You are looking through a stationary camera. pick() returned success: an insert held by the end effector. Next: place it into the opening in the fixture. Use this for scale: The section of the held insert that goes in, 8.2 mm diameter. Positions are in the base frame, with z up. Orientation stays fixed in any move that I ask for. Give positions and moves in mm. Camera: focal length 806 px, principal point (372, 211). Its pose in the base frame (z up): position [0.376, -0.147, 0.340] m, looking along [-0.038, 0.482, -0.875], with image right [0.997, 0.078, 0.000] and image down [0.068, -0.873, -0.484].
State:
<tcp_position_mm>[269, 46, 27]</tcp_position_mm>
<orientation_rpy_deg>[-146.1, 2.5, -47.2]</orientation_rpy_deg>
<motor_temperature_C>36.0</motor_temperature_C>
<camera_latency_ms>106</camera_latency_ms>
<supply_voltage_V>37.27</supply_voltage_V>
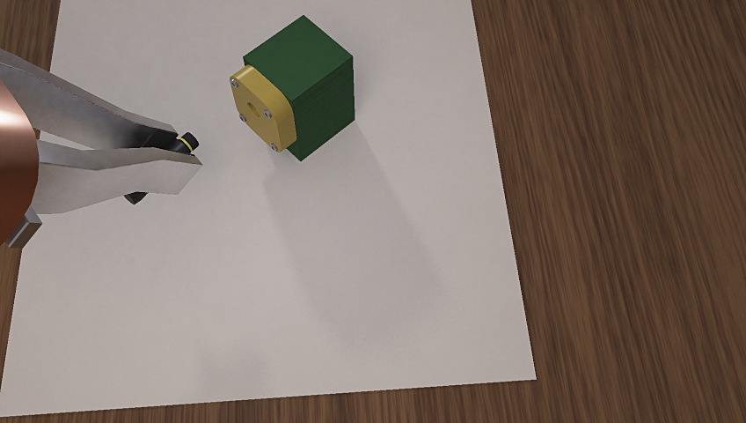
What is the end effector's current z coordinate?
27 mm
